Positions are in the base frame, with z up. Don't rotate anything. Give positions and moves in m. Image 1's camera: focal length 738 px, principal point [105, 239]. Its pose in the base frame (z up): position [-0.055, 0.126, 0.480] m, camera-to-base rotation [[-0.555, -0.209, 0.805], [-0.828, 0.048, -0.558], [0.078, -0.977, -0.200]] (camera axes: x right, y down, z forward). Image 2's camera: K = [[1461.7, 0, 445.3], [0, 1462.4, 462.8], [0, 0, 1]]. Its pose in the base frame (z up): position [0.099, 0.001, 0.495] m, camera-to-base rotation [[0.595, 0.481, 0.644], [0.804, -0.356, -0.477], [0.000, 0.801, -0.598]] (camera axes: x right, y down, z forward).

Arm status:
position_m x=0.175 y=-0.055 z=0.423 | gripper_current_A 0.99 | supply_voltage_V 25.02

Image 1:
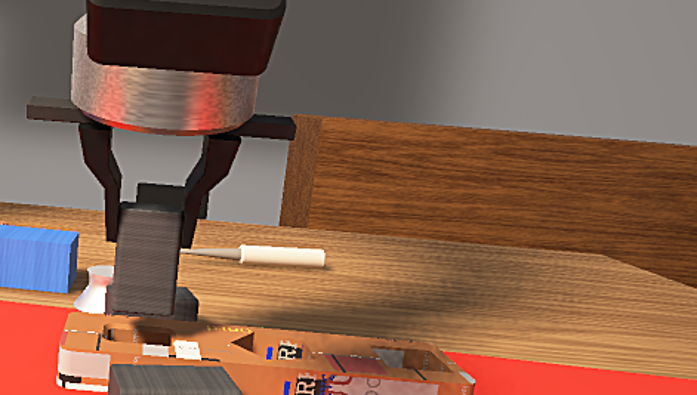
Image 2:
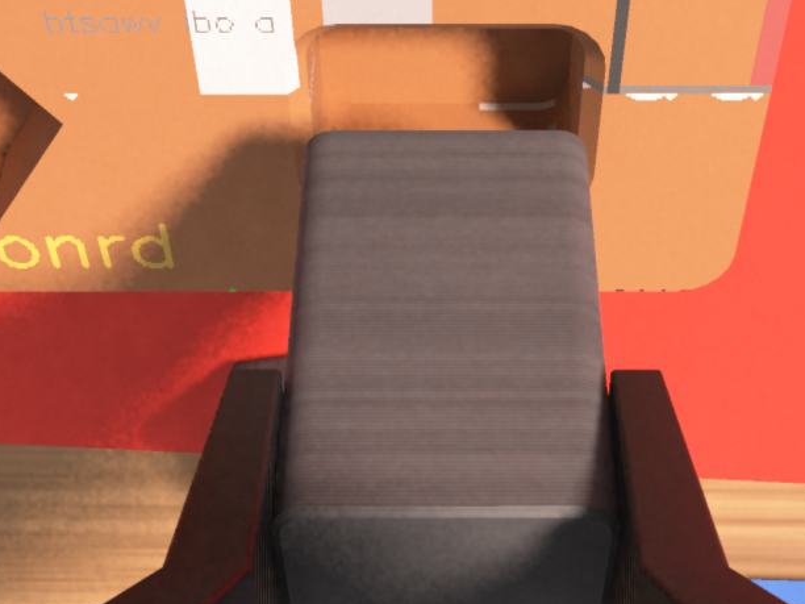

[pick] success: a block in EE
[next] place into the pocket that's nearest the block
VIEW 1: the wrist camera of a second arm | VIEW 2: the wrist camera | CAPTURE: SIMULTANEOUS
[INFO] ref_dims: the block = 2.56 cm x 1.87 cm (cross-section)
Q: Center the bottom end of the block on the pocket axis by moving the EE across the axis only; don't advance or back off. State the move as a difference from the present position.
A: x=0.000 y=0.000 z=0.000
